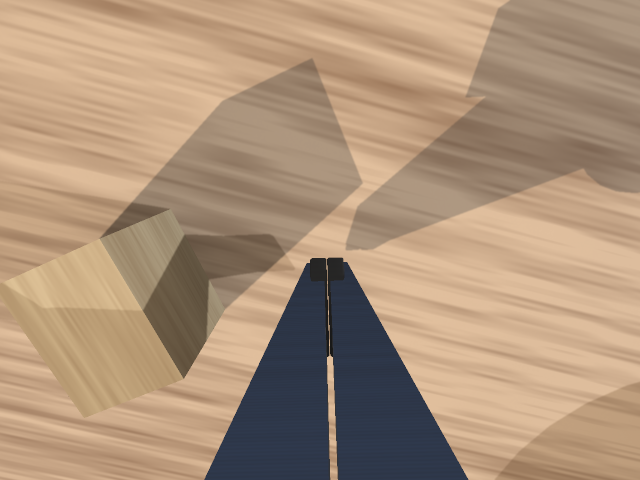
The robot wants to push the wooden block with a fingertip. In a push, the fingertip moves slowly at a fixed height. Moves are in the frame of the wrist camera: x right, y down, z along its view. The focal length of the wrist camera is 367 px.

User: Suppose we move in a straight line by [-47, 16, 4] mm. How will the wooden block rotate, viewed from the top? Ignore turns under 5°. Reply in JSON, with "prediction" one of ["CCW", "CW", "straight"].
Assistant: {"prediction": "CW"}

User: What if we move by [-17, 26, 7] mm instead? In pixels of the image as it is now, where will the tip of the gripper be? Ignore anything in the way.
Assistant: [277, 346]

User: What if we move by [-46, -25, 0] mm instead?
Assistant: [186, 195]

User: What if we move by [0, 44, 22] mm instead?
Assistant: [326, 380]
